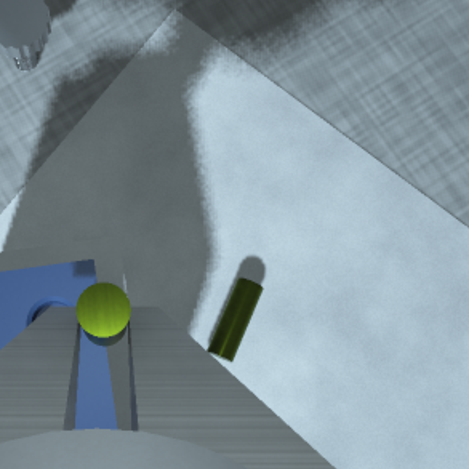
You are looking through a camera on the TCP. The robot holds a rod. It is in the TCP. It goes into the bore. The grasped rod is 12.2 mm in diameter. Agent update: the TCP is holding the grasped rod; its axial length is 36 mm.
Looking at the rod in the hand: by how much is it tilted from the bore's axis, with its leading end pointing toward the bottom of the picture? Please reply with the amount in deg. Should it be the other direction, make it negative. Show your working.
Leading end at (104, 324)
30 mm back along its center line: (103, 312)
If it were straight, that would be at (104, 317)
The difference has a component of 4.9 px toward the top of the picture
At about 4.35 px/mm, that's 4.9 / 4.35 = 1.1 mm
Its back end leans asin(1.1 / 30) = 2° that way, so its leading end points toward the bottom of the picture
Answer: 2
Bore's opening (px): (53, 322)
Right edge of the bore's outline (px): (75, 322)
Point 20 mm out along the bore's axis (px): (47, 318)
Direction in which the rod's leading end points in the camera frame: [0.00, 0.18, 0.98]
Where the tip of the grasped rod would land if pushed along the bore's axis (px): (104, 324)
